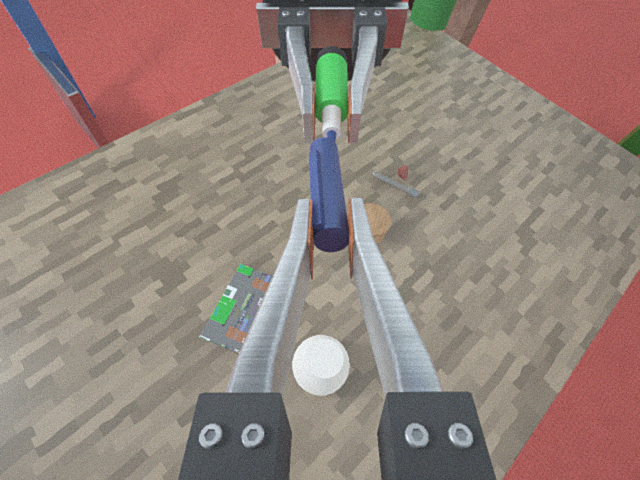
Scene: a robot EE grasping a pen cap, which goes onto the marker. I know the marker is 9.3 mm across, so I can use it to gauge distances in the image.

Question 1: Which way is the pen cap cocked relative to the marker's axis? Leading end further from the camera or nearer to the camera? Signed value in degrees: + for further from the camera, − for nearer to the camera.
12
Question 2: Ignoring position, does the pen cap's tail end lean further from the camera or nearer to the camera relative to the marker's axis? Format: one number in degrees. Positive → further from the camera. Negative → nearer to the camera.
-12
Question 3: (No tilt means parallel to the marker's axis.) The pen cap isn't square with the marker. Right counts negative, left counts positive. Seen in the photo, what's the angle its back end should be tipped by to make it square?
4°
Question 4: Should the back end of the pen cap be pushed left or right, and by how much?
Left, 4°
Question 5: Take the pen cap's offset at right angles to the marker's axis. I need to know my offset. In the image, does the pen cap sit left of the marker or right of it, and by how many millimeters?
Left of it, 3.6 mm
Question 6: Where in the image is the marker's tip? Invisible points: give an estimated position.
(331, 149)
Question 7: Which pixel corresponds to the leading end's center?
(323, 149)
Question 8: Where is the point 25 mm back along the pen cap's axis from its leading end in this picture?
(326, 184)
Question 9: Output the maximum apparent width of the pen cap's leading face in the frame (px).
28
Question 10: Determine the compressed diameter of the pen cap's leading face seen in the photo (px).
24
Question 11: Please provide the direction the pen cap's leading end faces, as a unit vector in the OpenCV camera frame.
[-0.04, -0.73, 0.68]
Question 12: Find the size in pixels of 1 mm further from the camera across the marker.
1.6
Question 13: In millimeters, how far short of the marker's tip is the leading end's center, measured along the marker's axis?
2.3 mm
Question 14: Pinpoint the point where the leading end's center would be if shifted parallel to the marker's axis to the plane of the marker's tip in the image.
(323, 145)
